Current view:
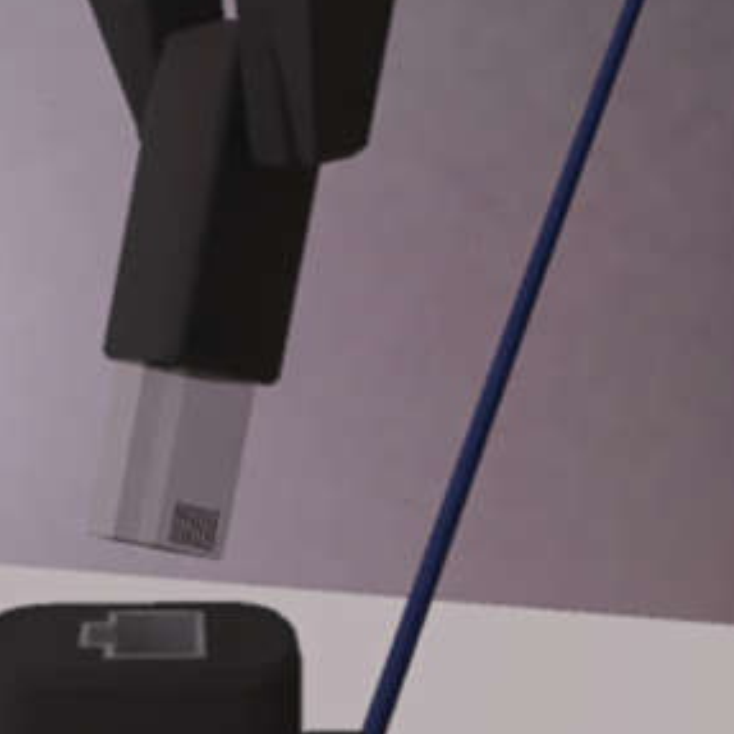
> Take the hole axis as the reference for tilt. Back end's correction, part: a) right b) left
b
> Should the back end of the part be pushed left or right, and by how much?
Left, 11°
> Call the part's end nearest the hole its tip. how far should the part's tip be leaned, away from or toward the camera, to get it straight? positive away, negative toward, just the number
+12°
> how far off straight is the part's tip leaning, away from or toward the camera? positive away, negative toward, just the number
-12°
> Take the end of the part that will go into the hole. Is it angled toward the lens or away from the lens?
Toward the lens
